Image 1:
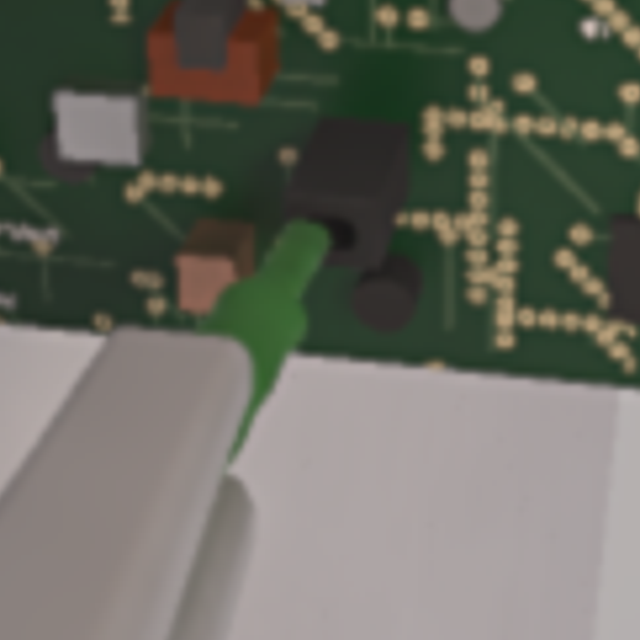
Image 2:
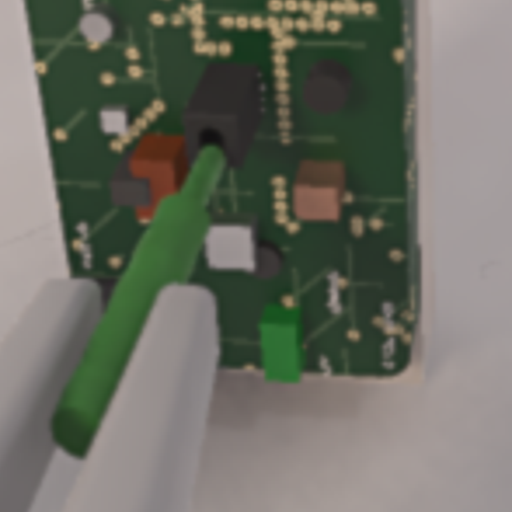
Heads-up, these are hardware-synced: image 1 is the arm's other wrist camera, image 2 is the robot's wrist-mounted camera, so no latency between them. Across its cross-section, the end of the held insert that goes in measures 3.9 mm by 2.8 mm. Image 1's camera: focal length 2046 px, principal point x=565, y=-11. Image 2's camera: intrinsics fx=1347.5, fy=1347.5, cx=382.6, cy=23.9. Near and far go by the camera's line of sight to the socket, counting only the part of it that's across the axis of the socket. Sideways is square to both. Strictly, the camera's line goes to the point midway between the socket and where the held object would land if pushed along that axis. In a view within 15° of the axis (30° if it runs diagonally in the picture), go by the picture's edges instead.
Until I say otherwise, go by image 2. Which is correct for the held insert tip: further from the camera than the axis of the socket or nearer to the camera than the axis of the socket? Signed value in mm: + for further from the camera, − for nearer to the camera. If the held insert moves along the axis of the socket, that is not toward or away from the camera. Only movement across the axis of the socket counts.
+1.5
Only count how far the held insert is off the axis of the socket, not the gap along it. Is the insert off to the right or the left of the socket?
It's off to the right.
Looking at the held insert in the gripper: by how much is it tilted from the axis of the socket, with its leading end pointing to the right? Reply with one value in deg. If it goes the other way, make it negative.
+1
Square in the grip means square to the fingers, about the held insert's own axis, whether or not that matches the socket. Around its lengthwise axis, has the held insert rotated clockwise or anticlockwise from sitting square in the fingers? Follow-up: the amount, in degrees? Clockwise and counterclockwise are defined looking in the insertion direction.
2° clockwise
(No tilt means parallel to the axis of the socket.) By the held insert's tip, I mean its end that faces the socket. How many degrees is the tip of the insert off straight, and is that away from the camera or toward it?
3°, toward the camera
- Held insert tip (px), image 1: x=306, y=237
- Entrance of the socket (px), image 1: x=330, y=233
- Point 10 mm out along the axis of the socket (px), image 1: x=298, y=304
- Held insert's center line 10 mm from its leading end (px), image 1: x=267, y=303
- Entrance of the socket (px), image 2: x=211, y=143
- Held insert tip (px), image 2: x=213, y=158
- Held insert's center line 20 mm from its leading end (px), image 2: x=160, y=267
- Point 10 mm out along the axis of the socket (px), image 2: x=189, y=190
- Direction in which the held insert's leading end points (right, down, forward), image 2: [0.17, -0.49, 0.85]
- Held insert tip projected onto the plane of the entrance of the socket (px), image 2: x=214, y=156
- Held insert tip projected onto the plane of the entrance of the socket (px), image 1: x=308, y=233
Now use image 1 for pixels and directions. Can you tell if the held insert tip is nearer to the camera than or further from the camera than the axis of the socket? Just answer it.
Further
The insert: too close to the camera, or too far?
Too far
